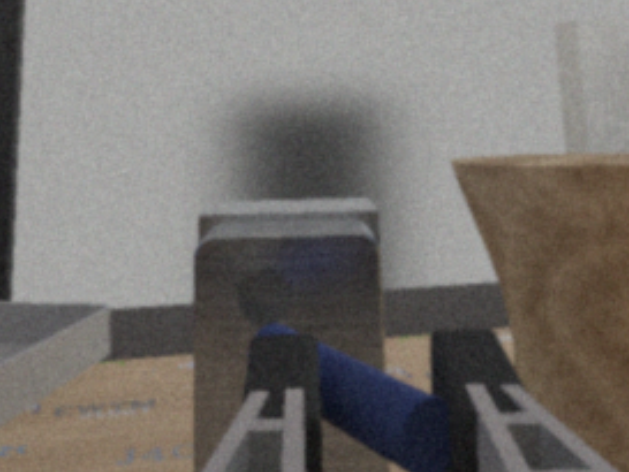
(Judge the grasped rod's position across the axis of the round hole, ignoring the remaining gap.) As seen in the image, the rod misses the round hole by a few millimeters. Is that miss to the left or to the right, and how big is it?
To the right, 2.8 mm

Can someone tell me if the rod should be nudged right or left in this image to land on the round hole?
It should be nudged left.

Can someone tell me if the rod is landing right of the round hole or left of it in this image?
It's landing right of it.

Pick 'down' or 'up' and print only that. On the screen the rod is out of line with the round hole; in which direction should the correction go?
up

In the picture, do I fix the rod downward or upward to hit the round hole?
Fix it upward in the picture.

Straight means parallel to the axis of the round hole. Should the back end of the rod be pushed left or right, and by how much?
Left, 30°
